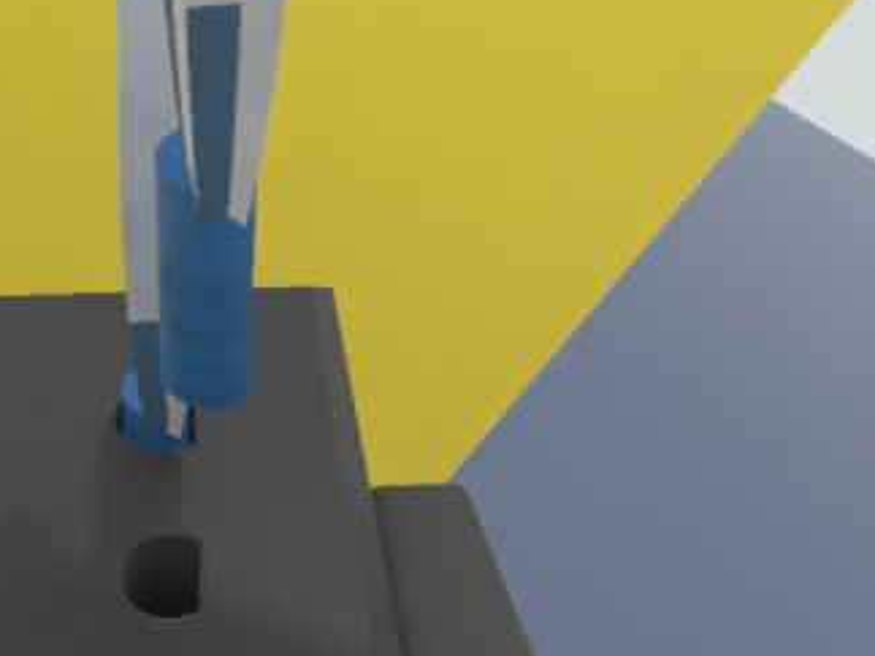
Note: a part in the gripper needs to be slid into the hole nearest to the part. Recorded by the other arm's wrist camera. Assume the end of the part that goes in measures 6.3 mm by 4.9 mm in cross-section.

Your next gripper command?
Roll the part 5 degrees clockwise, as seen from its back end. Shift the part 3 mm left. Then slide it straight in.
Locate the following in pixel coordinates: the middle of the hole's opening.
[169, 573]
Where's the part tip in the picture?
[212, 374]
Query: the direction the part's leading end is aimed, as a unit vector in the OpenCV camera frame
[0.02, 0.74, 0.67]
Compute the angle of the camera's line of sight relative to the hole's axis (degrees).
37 degrees
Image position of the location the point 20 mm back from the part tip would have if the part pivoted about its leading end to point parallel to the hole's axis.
[215, 86]
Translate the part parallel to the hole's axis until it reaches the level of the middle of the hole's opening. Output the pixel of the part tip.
[210, 568]
